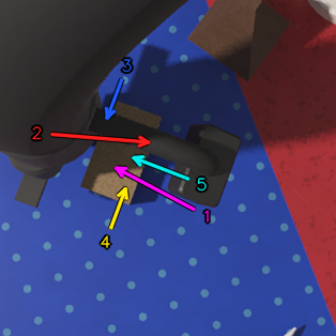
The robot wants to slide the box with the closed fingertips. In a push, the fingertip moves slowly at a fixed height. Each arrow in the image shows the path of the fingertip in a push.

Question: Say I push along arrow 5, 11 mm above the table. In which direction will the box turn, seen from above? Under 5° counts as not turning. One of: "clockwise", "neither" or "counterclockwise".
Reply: neither
